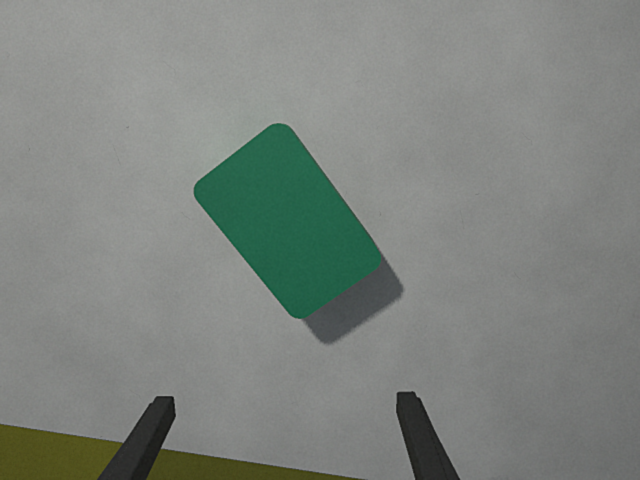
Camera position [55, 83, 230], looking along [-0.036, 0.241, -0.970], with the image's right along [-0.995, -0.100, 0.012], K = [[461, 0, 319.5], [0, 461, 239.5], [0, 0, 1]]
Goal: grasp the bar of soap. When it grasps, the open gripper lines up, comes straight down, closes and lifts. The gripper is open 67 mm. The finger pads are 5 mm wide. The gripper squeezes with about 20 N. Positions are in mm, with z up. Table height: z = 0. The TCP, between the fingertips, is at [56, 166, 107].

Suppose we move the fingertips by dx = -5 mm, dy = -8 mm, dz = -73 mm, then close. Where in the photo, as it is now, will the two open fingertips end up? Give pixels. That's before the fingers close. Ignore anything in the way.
[234, 294] and [382, 292]

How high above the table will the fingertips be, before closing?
33 mm

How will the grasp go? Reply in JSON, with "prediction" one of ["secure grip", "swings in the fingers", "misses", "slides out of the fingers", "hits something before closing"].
{"prediction": "misses"}

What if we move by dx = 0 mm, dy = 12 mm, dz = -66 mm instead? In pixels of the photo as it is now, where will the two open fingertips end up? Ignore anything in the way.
[217, 343] and [366, 340]

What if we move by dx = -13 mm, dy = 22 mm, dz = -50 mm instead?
[240, 385] and [398, 382]
